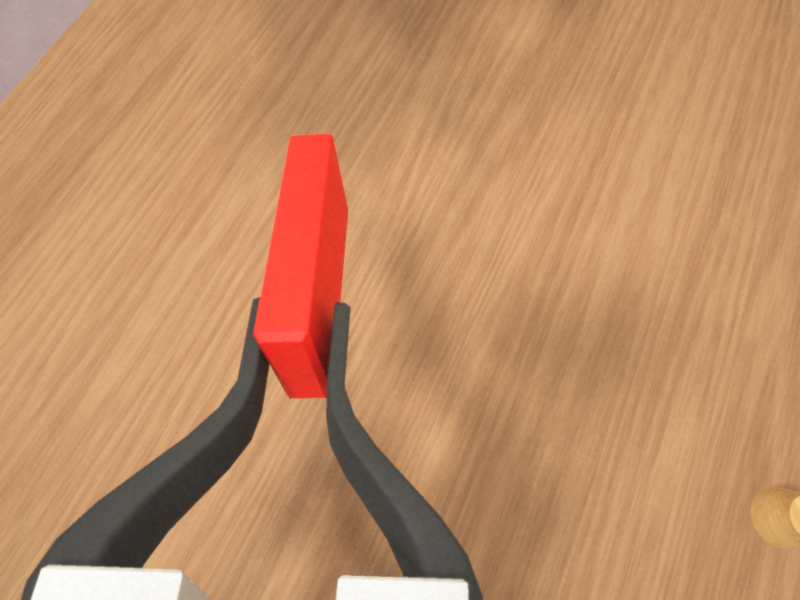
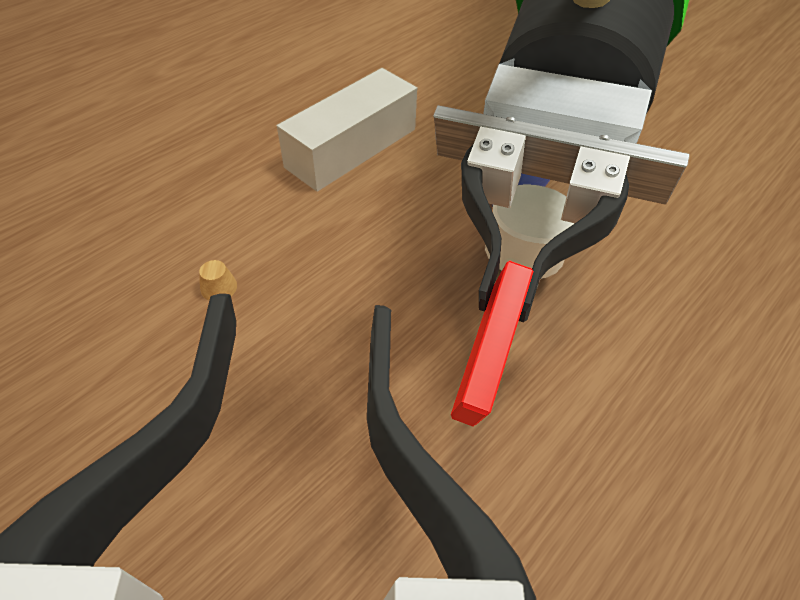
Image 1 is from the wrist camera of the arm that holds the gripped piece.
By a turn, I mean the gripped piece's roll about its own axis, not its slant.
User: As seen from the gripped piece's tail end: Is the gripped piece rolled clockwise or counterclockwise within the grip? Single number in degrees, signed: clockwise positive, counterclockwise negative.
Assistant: -11

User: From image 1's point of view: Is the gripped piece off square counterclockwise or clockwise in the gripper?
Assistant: Counterclockwise

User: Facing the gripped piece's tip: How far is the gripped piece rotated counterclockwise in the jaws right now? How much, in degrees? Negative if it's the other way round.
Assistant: -11

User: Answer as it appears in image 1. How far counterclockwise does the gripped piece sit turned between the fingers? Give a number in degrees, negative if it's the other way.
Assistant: 11
